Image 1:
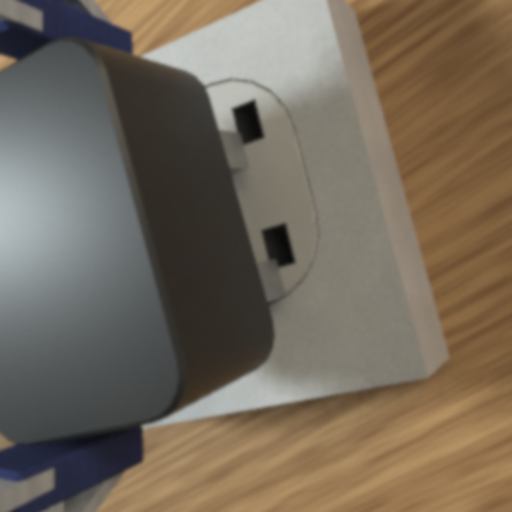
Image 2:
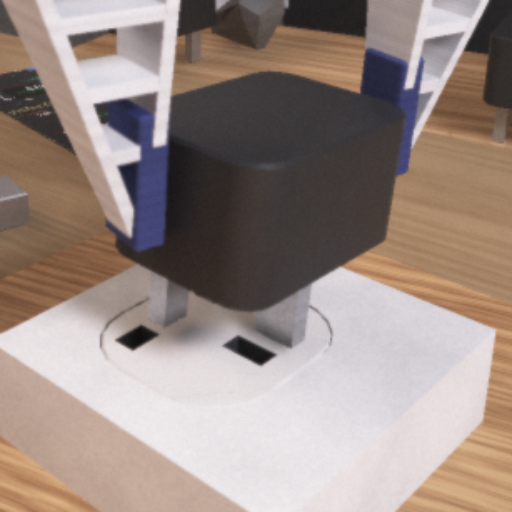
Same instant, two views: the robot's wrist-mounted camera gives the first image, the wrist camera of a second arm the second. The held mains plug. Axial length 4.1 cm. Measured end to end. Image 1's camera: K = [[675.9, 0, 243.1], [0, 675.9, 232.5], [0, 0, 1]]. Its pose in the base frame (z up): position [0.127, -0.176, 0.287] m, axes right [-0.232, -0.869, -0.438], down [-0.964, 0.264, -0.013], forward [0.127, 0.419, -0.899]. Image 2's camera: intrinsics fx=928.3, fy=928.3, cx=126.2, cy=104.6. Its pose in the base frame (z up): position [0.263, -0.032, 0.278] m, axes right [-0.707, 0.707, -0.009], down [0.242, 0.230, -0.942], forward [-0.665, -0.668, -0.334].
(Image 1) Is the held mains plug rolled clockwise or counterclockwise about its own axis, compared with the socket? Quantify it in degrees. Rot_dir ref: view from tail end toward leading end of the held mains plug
counterclockwise, 1°

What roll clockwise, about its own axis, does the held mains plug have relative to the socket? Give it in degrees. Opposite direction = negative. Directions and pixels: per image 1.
-1

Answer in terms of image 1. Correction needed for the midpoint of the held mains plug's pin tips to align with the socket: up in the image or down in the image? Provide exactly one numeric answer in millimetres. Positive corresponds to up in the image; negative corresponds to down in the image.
+6

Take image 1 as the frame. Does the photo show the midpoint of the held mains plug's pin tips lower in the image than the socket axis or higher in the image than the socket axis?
lower
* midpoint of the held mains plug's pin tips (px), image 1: [207, 232]
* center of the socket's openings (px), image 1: [215, 199]
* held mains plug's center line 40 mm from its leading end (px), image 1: [42, 249]
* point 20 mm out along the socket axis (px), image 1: [151, 192]
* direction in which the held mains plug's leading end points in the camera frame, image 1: [0.46, -0.05, 0.89]
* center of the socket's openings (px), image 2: [216, 333]
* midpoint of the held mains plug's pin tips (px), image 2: [245, 320]
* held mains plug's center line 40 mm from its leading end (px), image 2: [268, 115]
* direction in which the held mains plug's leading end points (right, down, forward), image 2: [-0.06, 0.95, 0.32]
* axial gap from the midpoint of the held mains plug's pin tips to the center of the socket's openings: 1 mm
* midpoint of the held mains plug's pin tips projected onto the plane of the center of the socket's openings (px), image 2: [245, 326]
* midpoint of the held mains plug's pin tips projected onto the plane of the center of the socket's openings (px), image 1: [211, 232]

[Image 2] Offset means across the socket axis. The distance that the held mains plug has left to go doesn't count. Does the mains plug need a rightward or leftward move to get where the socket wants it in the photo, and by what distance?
Leftward, 5 mm

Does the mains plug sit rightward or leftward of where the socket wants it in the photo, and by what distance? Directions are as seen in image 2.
Rightward, 5 mm
